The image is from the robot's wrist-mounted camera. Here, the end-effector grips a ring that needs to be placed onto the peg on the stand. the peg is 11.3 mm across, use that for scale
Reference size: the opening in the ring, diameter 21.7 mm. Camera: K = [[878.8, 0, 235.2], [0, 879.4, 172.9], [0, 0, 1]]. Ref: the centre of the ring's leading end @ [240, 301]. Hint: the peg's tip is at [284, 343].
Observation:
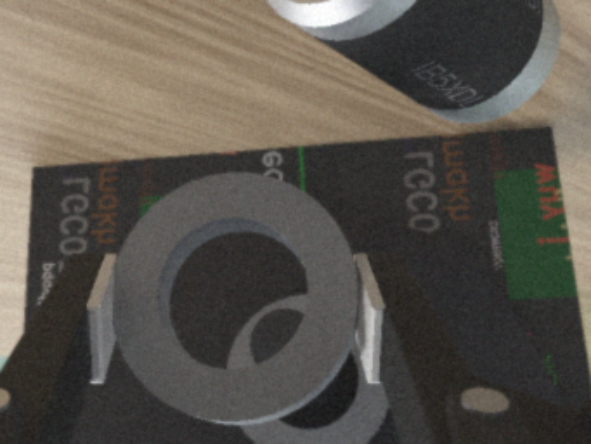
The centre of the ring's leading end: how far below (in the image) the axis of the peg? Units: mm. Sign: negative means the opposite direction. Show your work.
Leading end at [240, 301], peg at [284, 343]
Gap along the axis ≈ 12.9 mm
Pushed straight on, it lands at [251, 316]
Its miss has a component of 27.8 px toward the top of the picture
Scale that way ≈ 6.21 px/mm
Offset = 27.8 / 6.21 = 4.5 mm
So: -4.5
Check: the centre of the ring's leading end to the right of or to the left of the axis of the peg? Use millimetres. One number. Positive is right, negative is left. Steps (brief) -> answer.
Leading end at [240, 301], peg at [284, 343]
Gap along the axis ≈ 12.9 mm
Pushed straight on, it lands at [251, 316]
Its miss has a component of 32.8 px left
Scale that way ≈ 6.15 px/mm
Offset = 32.8 / 6.15 = 5.3 mm
So: -5.3
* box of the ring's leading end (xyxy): [125, 188, 359, 423]
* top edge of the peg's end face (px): [284, 308]
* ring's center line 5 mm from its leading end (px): [234, 294]
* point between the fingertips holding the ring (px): [235, 288]
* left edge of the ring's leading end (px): [125, 305]
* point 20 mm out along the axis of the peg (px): [270, 322]
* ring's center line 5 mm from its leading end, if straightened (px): [235, 294]
